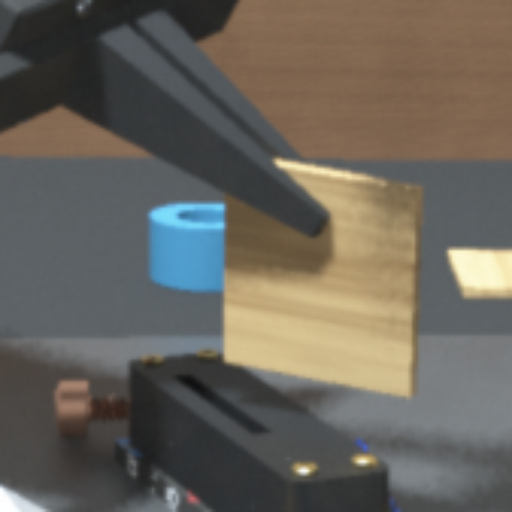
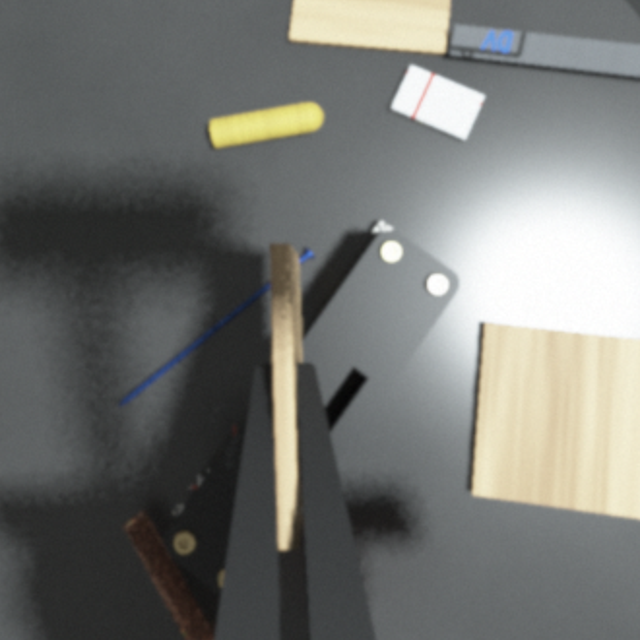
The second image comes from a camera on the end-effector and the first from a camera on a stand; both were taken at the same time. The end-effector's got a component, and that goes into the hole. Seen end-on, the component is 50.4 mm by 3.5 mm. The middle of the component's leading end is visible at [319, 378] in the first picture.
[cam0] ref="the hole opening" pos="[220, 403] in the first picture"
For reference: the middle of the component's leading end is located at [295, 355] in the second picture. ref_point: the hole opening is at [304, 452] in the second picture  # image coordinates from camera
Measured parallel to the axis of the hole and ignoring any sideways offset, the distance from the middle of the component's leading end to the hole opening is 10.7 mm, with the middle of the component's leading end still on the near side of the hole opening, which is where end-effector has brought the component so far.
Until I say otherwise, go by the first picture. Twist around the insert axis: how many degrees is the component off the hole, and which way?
38°, counterclockwise
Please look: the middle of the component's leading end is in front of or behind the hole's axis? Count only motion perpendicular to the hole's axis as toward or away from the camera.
In front
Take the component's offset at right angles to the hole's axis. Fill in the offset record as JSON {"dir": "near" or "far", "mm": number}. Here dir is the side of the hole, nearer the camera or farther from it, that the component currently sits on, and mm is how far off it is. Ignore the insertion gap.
{"dir": "near", "mm": 12}
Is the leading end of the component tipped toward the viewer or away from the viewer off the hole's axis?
Away
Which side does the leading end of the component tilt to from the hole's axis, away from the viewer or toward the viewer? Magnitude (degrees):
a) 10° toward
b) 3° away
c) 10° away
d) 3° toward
b
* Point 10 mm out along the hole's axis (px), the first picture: [220, 365]
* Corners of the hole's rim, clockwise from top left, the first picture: [170, 376], [190, 374], [272, 432], [252, 434]
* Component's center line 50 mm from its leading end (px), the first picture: [323, 182]
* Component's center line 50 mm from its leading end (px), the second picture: [284, 388]
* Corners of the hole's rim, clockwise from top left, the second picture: [353, 366], [369, 378], [255, 539], [239, 527]
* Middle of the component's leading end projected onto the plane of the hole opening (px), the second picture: [299, 349]
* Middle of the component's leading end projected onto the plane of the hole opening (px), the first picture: [318, 419]
